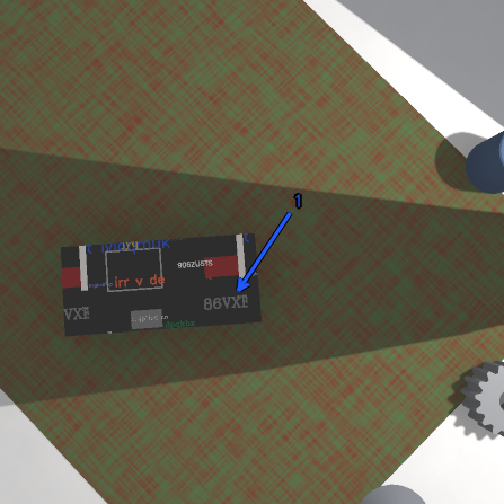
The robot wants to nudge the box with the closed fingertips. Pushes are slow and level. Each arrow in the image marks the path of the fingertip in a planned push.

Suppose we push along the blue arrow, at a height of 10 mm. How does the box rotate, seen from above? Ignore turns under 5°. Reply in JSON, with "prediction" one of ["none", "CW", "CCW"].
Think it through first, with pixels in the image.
The push goes from (289, 214) to (239, 289).
In the image, it goes mostly down.
The center of mass is at (162, 284).
The push's line passes right of the center of mass.
Pushing down, right of the center of mass, turns it clockwise.
Answer: {"prediction": "CW"}
